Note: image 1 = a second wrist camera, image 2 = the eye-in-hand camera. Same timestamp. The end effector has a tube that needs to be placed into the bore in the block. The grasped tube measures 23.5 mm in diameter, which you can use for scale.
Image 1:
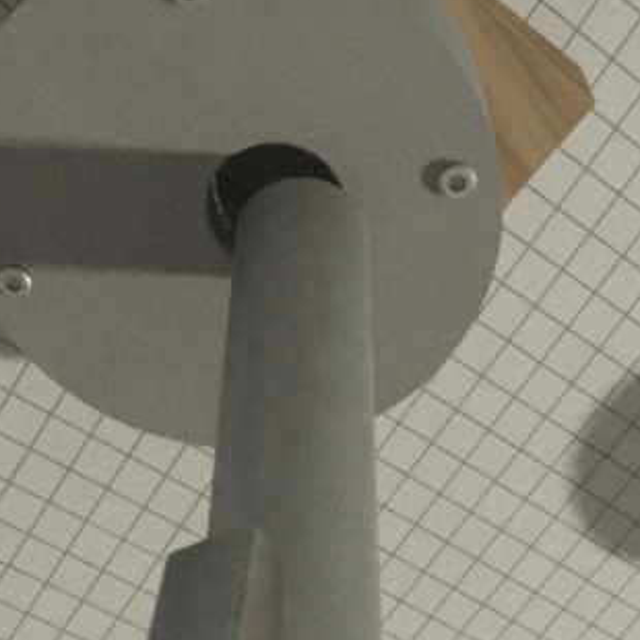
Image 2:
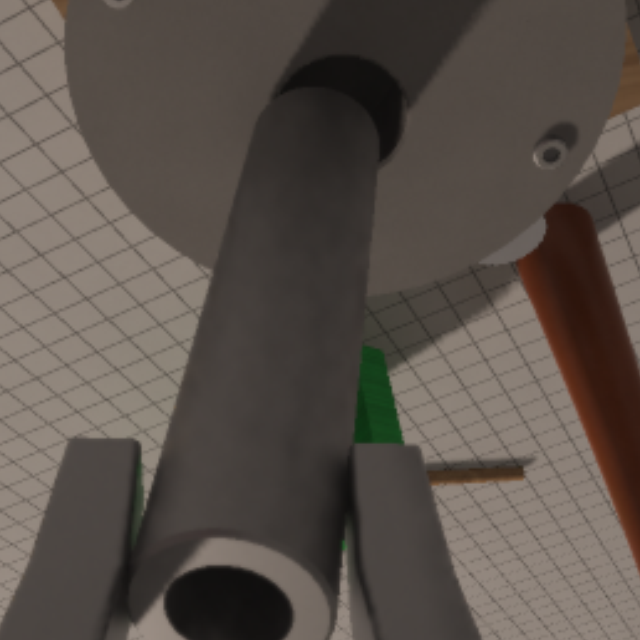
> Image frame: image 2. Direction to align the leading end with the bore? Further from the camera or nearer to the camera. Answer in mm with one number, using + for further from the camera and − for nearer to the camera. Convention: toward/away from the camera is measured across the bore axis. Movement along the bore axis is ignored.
-2.8
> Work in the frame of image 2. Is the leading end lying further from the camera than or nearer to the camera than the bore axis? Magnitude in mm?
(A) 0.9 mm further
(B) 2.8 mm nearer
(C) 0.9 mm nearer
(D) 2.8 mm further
D
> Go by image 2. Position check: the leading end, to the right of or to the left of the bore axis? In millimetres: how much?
Left, 5.0 mm
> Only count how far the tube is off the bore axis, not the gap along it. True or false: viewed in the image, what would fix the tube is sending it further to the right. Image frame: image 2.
True
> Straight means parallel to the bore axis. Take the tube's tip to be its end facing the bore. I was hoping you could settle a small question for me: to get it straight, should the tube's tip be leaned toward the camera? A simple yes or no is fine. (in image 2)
Yes
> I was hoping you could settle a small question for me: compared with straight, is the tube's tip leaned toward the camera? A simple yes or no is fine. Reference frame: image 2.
No
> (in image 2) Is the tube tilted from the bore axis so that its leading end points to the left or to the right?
Right
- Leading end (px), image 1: (302, 236)
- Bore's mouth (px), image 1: (274, 210)
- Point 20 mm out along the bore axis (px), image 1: (268, 264)
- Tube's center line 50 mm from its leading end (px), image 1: (296, 428)
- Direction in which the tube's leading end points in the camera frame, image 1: [0.00, -0.75, 0.66]
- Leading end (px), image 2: (315, 147)
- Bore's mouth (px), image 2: (340, 119)
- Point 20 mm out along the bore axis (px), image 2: (346, 175)
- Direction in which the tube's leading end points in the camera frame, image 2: [0.10, -0.59, 0.80]
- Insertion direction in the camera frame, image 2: [-0.01, -0.63, 0.78]
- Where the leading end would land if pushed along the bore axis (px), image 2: (314, 135)
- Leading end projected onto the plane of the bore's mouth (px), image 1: (303, 225)
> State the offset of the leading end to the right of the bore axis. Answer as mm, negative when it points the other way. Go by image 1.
5.3
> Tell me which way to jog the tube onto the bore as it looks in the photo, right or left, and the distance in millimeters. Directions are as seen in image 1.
Left, 5.3 millimeters
